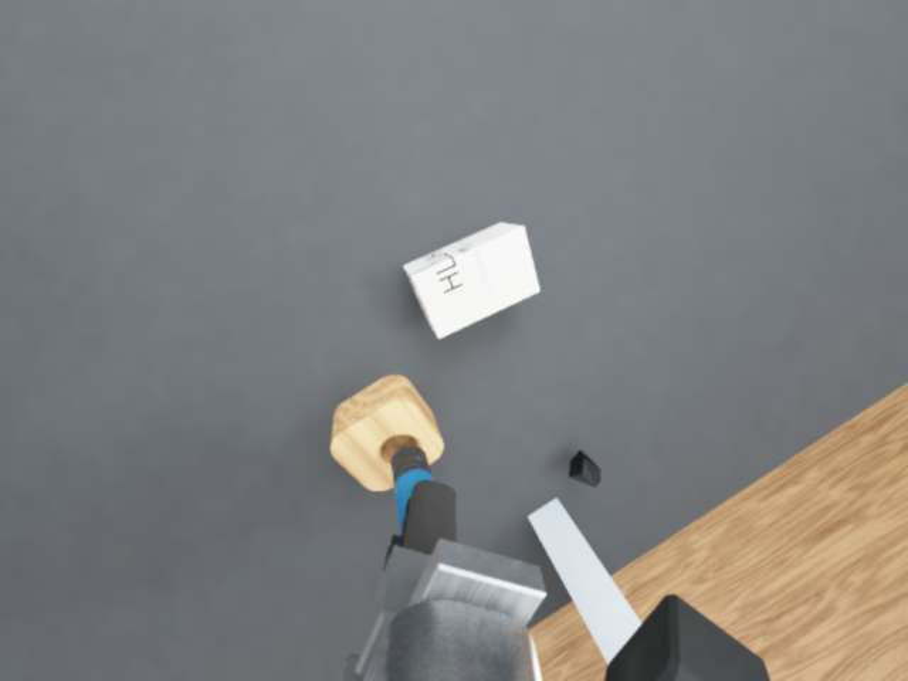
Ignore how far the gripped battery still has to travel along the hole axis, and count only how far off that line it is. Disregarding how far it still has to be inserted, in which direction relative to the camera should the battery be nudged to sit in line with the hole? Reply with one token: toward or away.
toward

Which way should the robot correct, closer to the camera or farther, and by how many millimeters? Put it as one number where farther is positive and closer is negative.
-3 mm

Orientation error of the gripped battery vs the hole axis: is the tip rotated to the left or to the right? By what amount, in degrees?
0°

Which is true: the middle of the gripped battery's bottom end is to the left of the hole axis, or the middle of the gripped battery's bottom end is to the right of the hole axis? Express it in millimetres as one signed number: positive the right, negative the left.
4
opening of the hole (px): [399, 452]
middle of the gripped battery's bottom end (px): [408, 459]
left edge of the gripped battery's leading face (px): [391, 464]
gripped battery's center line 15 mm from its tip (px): [413, 482]
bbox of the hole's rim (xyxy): [380, 436, 418, 467]
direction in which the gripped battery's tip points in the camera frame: [-0.27, -0.39, 0.88]
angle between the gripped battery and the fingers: 16°
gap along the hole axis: 3 mm
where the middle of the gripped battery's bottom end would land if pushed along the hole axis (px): [407, 455]
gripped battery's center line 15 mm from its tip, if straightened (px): [413, 482]
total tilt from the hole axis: 0°
